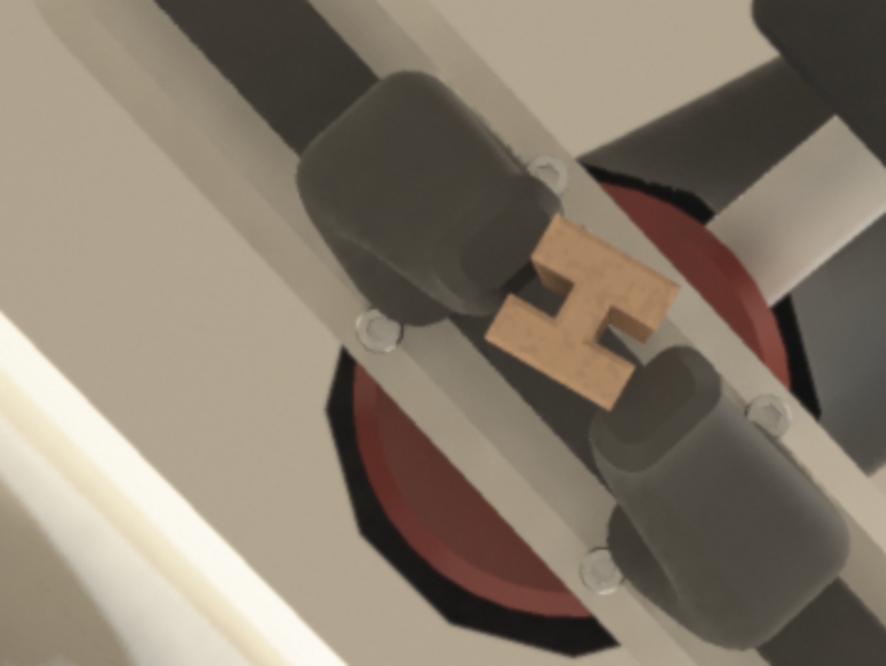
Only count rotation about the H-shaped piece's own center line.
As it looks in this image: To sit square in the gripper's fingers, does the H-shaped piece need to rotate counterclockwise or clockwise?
clockwise

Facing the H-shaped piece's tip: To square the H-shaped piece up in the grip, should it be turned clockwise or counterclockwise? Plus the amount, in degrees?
17° clockwise

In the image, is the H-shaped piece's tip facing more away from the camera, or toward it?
toward

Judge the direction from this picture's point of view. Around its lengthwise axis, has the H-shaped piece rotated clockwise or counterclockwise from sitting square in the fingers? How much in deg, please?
17° counterclockwise
